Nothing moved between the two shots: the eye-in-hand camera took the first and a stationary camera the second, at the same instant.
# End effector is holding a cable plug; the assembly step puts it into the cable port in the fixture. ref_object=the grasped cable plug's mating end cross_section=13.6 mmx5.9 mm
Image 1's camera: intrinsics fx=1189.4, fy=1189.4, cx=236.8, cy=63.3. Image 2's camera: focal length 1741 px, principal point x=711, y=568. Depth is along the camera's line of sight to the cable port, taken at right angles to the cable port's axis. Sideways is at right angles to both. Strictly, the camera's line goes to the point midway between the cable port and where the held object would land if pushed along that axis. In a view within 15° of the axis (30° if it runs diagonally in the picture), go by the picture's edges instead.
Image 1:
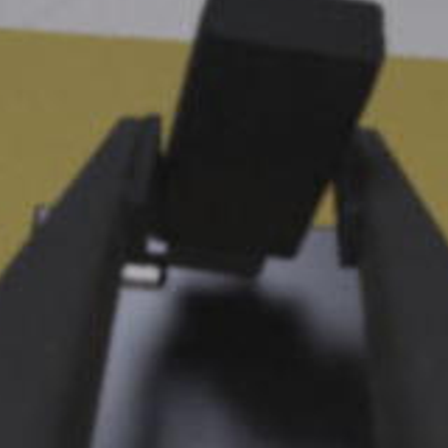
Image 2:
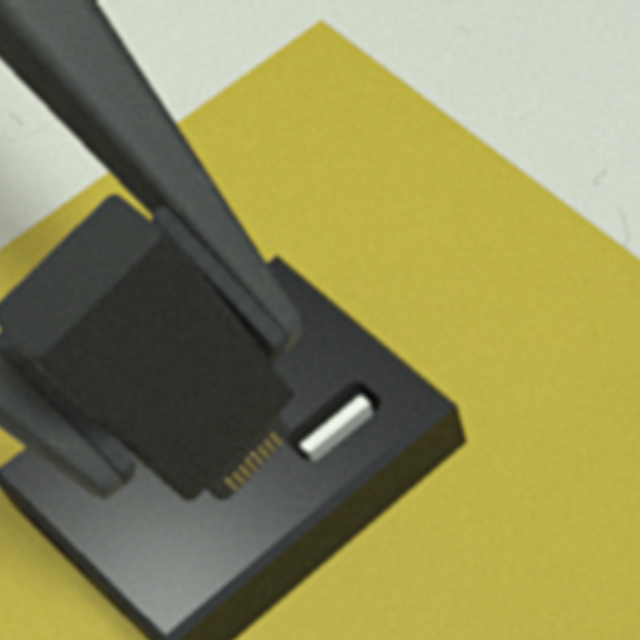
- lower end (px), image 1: x=213, y=255
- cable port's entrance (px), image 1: x=119, y=268
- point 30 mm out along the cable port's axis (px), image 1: x=104, y=151
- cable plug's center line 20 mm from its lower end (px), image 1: x=242, y=174
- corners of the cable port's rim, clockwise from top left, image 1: x=73, y=245, x=170, y=252, x=165, y=292, x=66, y=284
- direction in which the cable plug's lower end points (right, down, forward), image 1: [-0.19, 0.62, 0.76]
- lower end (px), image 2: x=245, y=455
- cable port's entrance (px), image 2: x=333, y=420
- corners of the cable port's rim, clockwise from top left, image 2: x=280, y=439, x=357, y=377, x=386, y=402, x=310, y=465
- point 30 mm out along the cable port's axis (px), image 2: x=281, y=286
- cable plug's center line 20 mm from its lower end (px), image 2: x=186, y=392
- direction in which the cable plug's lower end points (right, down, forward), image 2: [0.11, 0.32, 0.94]
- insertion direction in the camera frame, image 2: [0.02, 0.47, 0.88]
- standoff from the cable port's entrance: 0.006 m
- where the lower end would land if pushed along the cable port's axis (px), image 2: x=257, y=480
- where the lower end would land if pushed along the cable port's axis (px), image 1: x=213, y=277
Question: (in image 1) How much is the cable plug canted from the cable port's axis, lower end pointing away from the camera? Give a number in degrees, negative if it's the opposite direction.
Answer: -1
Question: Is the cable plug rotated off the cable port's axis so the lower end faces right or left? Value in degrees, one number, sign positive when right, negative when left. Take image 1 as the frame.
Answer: -10
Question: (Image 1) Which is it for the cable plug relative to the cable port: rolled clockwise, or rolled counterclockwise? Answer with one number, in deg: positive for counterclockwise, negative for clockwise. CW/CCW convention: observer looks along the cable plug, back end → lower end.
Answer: 2
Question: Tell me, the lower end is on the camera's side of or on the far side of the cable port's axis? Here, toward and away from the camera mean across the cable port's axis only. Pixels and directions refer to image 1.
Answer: camera's side
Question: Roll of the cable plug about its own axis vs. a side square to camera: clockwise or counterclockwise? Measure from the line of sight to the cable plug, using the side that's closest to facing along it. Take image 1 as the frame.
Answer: counterclockwise
